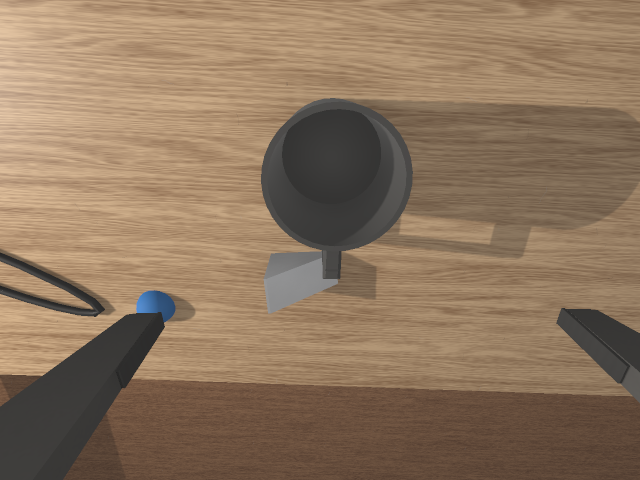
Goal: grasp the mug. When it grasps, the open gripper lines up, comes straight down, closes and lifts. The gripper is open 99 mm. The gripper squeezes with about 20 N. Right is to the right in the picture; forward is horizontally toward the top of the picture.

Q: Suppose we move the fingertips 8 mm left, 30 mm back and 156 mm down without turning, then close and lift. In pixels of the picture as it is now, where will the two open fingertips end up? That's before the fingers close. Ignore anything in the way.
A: [252, 216] and [391, 215]

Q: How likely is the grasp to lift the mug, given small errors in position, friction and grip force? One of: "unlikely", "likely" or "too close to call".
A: likely

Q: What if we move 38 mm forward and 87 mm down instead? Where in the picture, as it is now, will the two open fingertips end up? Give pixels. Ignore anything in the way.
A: [230, 125] and [454, 123]

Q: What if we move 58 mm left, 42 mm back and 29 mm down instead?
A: [65, 361] and [324, 359]

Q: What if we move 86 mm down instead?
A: [238, 208] and [442, 206]

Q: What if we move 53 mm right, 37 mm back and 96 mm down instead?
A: [343, 265] and [520, 263]

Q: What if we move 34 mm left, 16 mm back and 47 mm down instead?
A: [136, 277] and [384, 274]

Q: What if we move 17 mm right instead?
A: [230, 319] and [626, 315]

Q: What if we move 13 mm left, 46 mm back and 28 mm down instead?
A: [184, 371] and [443, 368]

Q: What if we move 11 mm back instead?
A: [171, 352] and [546, 348]
